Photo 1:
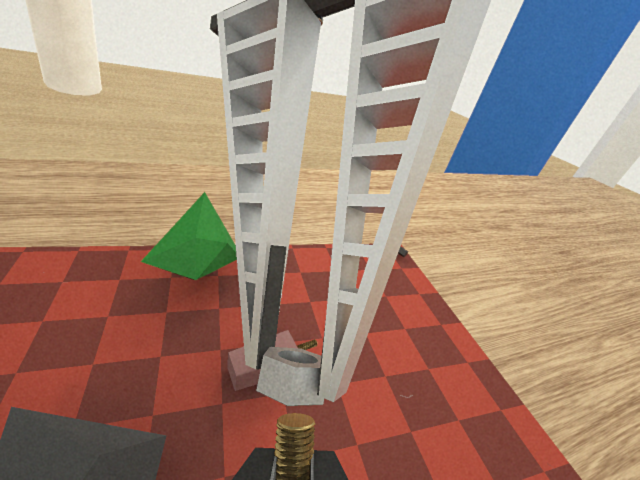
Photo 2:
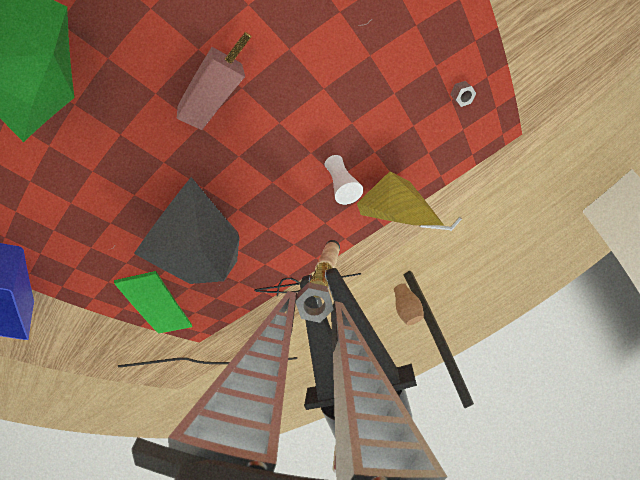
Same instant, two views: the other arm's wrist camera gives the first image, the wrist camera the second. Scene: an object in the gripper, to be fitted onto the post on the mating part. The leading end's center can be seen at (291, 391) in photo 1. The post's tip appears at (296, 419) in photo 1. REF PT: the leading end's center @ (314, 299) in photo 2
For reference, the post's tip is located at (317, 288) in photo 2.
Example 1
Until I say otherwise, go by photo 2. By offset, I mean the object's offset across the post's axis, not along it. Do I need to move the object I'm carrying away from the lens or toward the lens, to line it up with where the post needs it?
I need to move it toward the lens.

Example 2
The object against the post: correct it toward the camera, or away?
toward the camera

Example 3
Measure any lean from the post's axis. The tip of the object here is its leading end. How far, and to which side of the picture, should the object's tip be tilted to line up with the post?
8° to the right

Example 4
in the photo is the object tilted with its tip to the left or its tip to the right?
left
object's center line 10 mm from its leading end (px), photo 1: (297, 357)
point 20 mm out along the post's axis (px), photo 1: (300, 351)
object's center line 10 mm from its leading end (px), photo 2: (314, 305)
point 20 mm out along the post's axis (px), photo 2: (313, 300)
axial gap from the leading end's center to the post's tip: 8.8 mm
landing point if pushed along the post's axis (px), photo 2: (316, 293)
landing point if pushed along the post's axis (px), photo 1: (289, 423)
